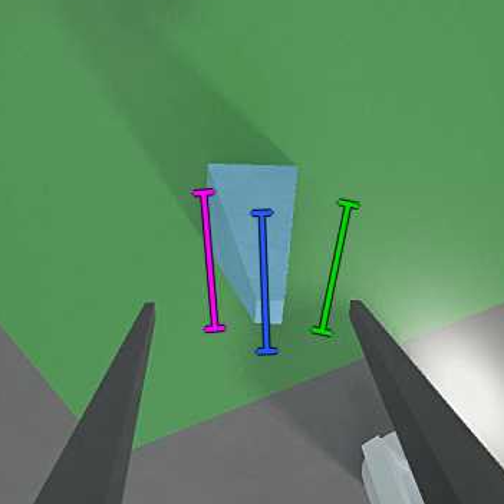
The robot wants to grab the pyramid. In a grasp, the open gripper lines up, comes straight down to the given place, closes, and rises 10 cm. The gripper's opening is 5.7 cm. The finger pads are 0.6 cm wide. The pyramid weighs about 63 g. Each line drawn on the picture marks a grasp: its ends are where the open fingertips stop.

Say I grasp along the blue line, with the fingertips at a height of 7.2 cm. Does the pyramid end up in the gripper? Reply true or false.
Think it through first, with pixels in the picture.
Open fingertips: (261, 213) and (266, 351)
Way in: clear.
The fingers overlap it by 1.5 cm from their tips.
Width at the pads: 1.4 cm
Once gripped, the pads press on it about 15° from head-on.
Weight: about 63 g
Center of mass: (254, 229), 0.0 cm horizontally from the middle of where it's gripped
The pads can hold that.
Answer: true
